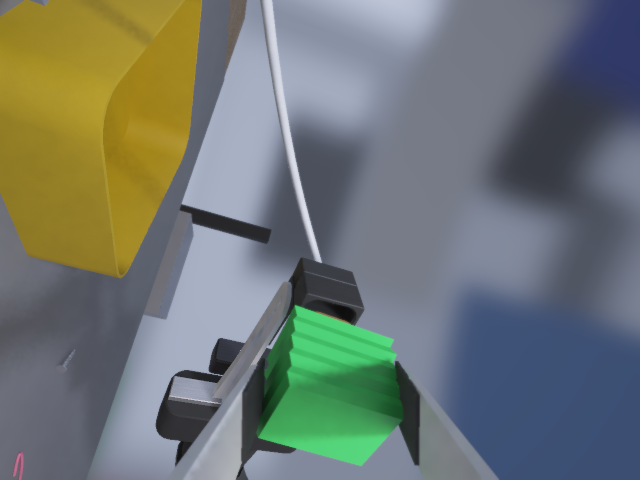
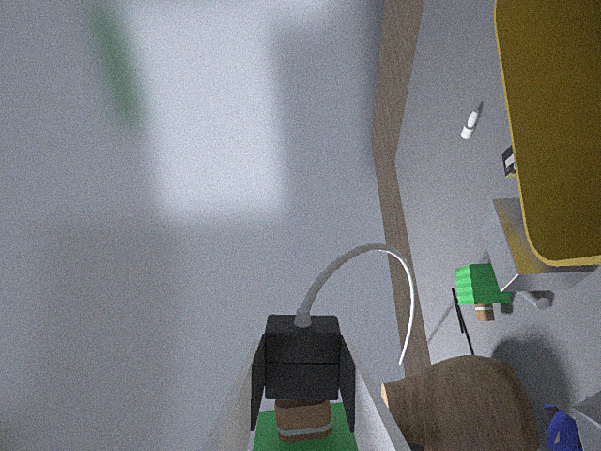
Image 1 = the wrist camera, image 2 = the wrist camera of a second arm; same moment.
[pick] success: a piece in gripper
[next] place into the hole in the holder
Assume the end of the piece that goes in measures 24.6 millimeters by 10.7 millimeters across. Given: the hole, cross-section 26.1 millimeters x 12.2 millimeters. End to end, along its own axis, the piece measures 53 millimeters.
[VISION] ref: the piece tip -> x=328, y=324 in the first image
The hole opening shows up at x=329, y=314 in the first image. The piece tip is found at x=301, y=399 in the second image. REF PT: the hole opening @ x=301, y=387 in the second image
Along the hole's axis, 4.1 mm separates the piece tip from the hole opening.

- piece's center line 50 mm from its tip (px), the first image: x=328, y=420
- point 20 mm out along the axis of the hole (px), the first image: x=335, y=345
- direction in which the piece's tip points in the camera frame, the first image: [0.02, -0.51, 0.86]
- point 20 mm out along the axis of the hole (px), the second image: x=300, y=426
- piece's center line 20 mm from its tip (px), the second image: x=306, y=439
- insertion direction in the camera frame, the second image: [0.02, -0.98, -0.21]
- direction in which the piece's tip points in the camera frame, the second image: [-0.12, -0.98, -0.16]
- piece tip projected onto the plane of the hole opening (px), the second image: x=301, y=390
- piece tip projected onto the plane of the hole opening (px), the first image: x=327, y=318
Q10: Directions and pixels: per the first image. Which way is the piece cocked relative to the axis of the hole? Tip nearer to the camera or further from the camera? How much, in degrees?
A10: further, 2.0°
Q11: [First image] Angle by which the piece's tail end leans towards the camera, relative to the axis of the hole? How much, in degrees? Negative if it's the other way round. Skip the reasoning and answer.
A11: +2.0
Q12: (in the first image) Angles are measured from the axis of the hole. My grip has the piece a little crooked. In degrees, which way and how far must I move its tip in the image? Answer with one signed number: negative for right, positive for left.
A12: 8.0°
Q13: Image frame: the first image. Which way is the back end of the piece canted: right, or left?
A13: It's canted left.
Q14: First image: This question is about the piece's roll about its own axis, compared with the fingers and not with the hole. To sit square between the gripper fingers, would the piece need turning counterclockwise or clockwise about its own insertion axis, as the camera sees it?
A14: Counterclockwise
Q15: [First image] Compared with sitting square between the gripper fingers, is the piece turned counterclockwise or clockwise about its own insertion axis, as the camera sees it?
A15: Clockwise
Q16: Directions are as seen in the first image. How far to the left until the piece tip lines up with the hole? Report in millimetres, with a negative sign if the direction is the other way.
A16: -1
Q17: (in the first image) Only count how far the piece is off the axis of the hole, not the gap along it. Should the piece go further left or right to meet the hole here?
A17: right
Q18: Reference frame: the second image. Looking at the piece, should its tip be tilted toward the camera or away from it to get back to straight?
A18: toward
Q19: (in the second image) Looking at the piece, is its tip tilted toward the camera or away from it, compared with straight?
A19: away
